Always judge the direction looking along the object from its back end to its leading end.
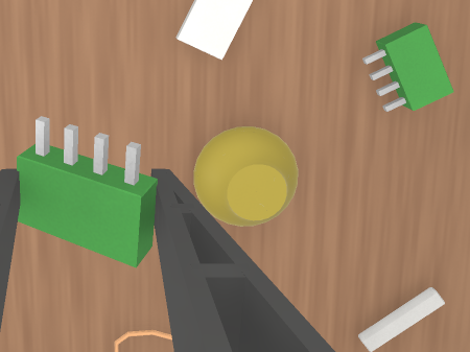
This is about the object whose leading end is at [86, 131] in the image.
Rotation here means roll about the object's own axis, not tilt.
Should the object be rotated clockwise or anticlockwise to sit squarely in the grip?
Clockwise
